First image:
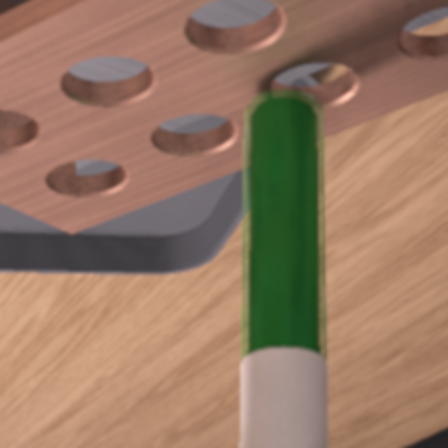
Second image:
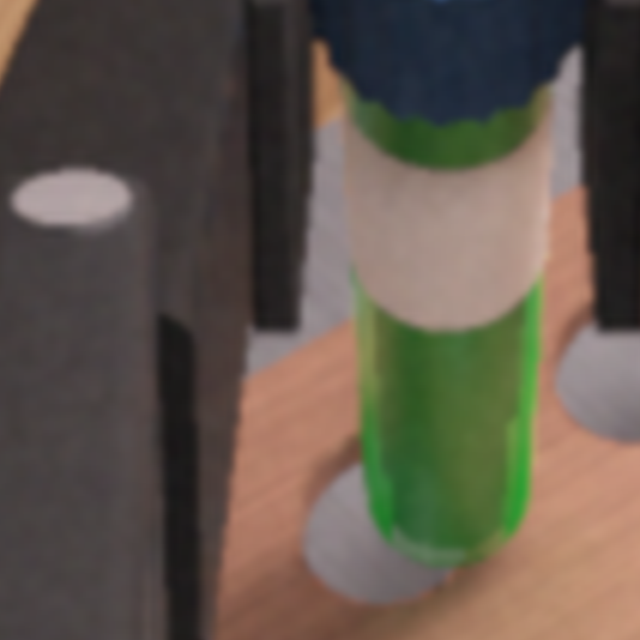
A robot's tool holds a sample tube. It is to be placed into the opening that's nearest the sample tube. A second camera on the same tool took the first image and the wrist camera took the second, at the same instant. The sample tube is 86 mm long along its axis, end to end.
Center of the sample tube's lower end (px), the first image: [284, 109]
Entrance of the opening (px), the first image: [313, 88]
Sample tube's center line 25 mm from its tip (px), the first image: [284, 255]
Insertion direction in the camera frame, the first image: [-0.11, -0.96, 0.24]
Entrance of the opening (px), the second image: [385, 514]
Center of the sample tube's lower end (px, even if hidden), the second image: [447, 490]
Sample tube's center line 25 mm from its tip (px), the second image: [447, 351]
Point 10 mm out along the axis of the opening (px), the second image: [367, 452]
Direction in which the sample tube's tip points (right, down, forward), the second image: [0.00, 0.57, 0.82]
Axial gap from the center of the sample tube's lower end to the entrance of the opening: 3 mm
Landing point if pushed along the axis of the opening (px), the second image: [452, 509]
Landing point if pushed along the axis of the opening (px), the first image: [281, 91]
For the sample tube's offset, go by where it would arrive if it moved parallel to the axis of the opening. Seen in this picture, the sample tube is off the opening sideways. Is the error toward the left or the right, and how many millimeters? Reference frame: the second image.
Toward the right, 5 mm
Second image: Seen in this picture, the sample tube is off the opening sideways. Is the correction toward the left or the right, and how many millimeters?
Toward the left, 5 mm
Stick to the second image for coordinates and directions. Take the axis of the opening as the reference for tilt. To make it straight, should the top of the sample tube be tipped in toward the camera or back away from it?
It should be tipped 6 degrees back away from the camera.
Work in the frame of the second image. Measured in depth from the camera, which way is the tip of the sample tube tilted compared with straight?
Away from the camera
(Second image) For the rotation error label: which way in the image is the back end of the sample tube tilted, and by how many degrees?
Right, 5°
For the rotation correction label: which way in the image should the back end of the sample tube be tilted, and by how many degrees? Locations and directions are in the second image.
Left, 5°
